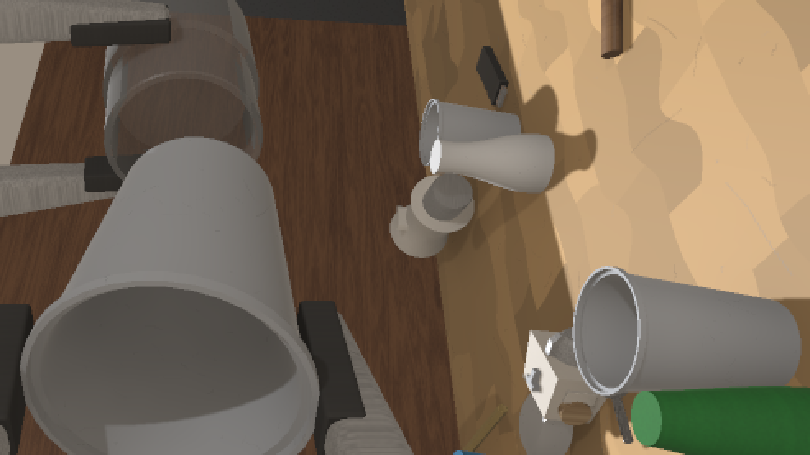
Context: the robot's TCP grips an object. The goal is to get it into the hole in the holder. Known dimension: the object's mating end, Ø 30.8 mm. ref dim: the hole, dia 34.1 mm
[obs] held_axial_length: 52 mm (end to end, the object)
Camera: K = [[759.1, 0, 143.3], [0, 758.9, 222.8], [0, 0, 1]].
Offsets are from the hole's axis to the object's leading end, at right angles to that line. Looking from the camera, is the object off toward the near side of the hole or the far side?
Near side
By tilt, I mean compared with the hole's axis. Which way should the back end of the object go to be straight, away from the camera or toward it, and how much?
Away from the camera, 6 degrees.
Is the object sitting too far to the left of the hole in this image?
No
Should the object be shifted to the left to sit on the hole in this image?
Yes
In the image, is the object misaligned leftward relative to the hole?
No
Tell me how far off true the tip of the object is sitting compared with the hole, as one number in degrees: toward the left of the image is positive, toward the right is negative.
-7°
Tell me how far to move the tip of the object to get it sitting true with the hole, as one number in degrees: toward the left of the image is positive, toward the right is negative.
7°
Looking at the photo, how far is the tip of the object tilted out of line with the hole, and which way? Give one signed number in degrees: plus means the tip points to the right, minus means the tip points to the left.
7°
